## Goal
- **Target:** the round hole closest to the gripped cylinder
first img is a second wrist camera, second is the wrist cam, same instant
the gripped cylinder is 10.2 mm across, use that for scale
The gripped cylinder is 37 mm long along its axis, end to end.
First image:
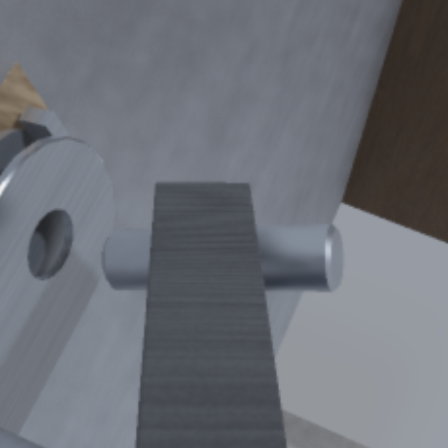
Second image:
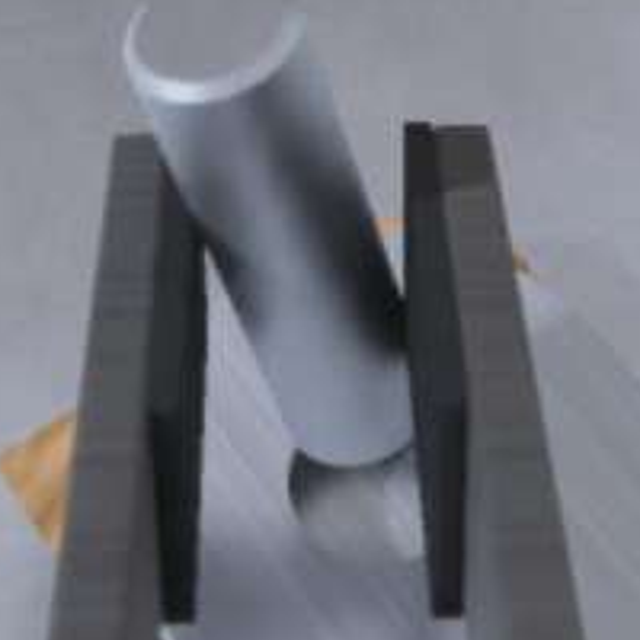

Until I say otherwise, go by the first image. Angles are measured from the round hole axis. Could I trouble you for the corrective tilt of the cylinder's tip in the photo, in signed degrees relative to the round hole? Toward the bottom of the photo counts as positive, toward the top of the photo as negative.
-16°
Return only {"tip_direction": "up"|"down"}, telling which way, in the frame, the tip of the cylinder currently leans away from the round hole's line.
{"tip_direction": "down"}
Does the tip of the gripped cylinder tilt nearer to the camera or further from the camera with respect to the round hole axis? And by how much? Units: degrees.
0 degrees
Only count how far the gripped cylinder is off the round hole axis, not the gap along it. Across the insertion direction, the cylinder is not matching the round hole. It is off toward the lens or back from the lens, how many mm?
Toward the lens, 1.2 mm.
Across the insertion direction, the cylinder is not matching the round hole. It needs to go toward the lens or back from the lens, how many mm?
Back from the lens, 1.2 mm.
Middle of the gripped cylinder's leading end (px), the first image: (114, 260)
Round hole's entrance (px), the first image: (51, 244)
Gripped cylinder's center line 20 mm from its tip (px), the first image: (227, 258)
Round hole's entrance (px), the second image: (376, 480)
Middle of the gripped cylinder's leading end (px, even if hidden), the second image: (359, 407)
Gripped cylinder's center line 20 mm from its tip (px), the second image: (287, 222)
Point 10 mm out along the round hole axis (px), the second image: (379, 423)
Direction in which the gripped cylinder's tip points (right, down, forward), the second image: [0.25, 0.63, 0.74]
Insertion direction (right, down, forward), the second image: [0.03, 0.50, 0.86]
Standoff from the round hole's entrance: 13.6 mm
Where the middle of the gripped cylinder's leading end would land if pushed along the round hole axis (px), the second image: (357, 485)
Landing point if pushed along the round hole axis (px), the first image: (49, 239)
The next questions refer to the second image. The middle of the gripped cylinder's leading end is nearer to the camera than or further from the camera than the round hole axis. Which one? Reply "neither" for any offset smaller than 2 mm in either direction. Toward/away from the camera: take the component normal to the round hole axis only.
neither
